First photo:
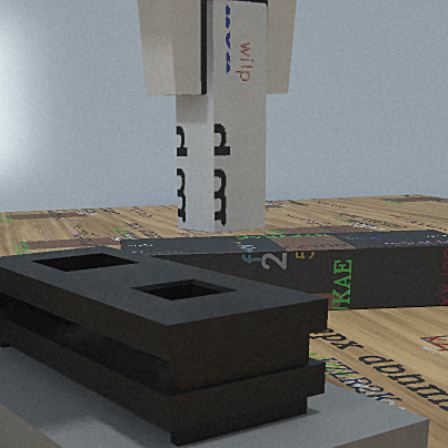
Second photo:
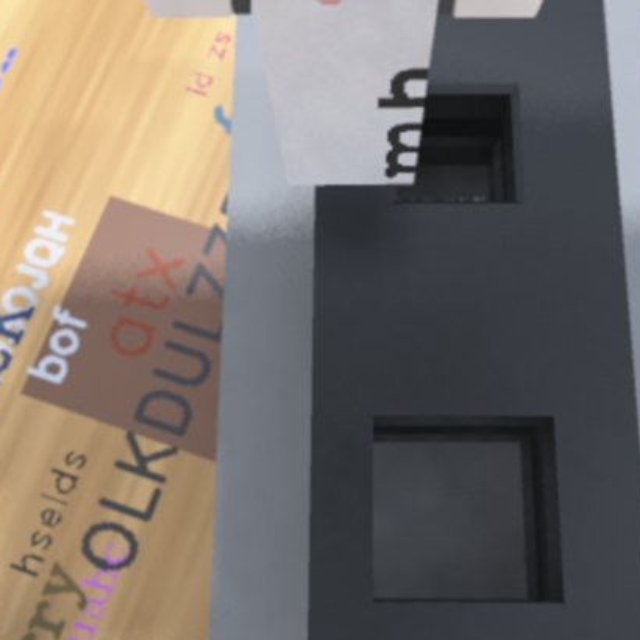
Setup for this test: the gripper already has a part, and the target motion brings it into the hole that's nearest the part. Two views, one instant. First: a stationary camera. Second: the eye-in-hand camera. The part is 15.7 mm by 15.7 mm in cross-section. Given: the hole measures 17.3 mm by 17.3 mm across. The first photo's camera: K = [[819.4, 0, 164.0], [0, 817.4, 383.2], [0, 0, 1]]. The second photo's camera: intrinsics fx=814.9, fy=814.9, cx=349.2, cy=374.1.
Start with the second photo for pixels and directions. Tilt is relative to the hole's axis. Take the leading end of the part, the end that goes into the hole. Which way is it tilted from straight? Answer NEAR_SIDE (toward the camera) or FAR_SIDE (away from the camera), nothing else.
FAR_SIDE
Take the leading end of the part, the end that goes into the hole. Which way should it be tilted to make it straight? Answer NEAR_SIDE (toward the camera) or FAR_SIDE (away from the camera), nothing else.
NEAR_SIDE
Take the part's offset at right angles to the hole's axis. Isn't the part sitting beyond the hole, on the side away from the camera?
No
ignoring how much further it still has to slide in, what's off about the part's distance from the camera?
it's too close
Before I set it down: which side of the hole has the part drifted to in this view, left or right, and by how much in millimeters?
Left, 14.5 millimeters
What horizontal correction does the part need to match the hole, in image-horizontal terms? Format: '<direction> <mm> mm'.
right 14.5 mm
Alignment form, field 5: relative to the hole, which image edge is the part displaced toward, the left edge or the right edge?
Left edge
